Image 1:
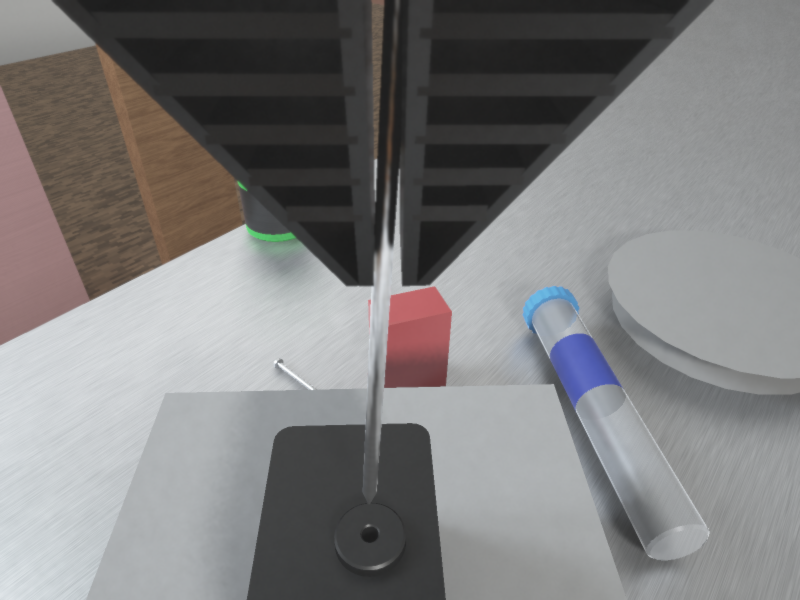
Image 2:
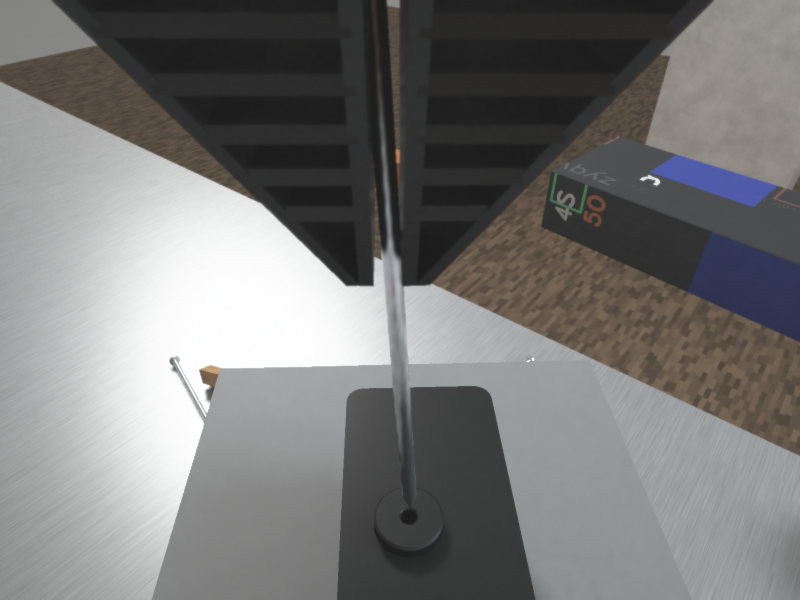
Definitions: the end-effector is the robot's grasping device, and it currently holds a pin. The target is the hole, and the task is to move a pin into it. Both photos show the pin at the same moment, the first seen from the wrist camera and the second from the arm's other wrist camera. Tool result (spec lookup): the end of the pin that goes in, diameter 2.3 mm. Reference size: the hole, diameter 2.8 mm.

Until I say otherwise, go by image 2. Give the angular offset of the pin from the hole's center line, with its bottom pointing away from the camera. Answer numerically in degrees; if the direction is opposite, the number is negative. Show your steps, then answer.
If it were straight, the pin would be seen about 32° from end-on
It's seen about 32° from end-on
Its upper end leans 32 - 32 = 0°
=> 0

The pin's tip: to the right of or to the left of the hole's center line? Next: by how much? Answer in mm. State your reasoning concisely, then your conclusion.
Bottom at (410, 506), hole at (408, 516)
Gap along the axis ≈ 5.9 mm
Pushed straight in, it lands at (409, 526)
Its miss has a component of 1.1 px to the right
Scale that way ≈ 5.85 px/mm
Offset = 1.1 / 5.85 = 0.2 mm
=> right, 0.2 mm

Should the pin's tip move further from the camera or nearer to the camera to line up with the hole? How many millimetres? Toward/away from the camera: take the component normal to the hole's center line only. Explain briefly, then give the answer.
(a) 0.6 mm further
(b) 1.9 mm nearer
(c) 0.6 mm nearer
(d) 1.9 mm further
Image 2: bottom at (410, 506), hole at (408, 516)
Image 1: bottom at (368, 503), hole at (370, 533)
Let g be the gap along the axis, d the offset away from image 2's camera, and s the offset to the right in image 2
s ≈ 0.2 mm
In image 2 it looks 1.4 mm out along the axis: 0.52 g + 0.85 d = 1.4
In image 1 it looks 4.6 mm out along the axis: 0.5 g - 0.86 d + 0.11 s = 4.6
Solving: g = 5.8 mm, d = -1.9 mm
=> d

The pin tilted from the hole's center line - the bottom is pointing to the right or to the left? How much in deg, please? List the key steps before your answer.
Bottom at (410, 506)
50 mm back along its center line: (391, 250)
If it were straight, that would be at (418, 249)
The difference has a component of 26.7 px to the left
At about 9.14 px/mm, that's 26.7 / 9.14 = 2.9 mm
Its upper end leans asin(2.9 / 50) = 3° that way, so its bottom points to the right
=> right, 3°
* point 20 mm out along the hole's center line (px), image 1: (366, 460)
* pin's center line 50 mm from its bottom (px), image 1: (383, 245)
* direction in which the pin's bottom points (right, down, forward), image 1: [-0.07, 0.79, 0.61]
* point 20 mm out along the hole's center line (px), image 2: (410, 442)
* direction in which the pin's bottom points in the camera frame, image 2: [0.05, 0.78, 0.62]
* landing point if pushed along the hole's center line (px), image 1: (369, 523)
